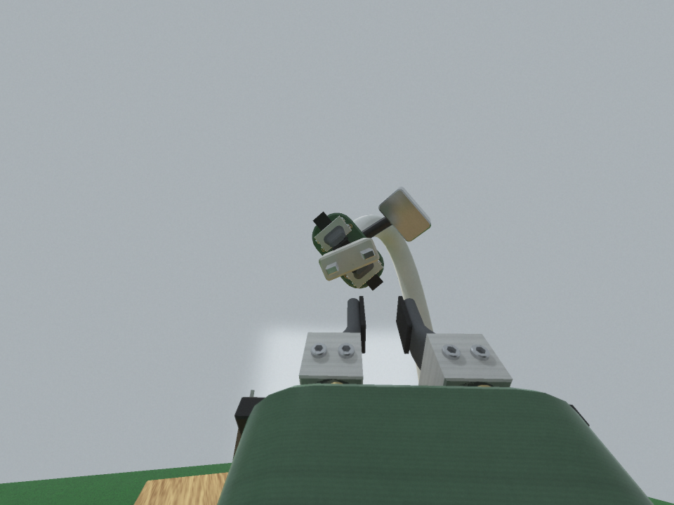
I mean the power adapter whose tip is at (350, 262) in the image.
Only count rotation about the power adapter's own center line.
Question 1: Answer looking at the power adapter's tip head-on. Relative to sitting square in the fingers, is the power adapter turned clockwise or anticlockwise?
clockwise
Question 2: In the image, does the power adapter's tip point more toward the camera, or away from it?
toward
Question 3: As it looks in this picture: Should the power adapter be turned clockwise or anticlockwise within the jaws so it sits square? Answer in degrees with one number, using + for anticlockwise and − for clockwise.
18
